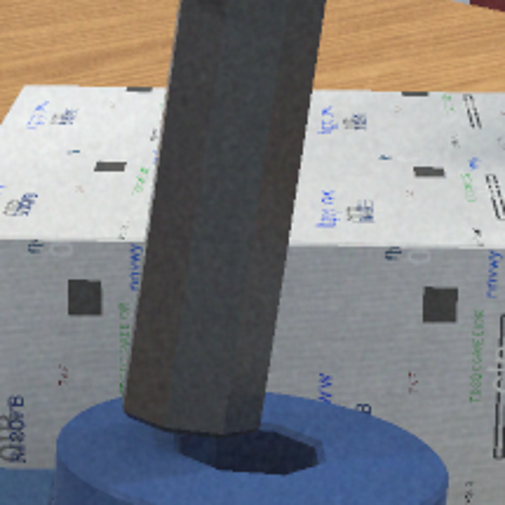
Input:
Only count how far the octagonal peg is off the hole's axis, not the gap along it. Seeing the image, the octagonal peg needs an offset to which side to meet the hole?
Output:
The right
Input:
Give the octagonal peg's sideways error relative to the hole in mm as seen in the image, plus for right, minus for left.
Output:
-9.7 mm
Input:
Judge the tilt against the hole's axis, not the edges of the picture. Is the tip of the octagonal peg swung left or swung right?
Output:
It's swung left.
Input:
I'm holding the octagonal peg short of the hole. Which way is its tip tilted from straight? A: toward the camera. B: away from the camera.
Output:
A
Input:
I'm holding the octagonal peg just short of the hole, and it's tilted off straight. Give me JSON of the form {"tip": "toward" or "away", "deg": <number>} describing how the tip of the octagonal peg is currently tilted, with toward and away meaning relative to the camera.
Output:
{"tip": "toward", "deg": 3.9}
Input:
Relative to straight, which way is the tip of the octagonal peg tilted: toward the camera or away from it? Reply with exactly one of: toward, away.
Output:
toward
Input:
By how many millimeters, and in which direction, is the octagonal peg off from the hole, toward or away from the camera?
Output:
1.6 mm toward the camera
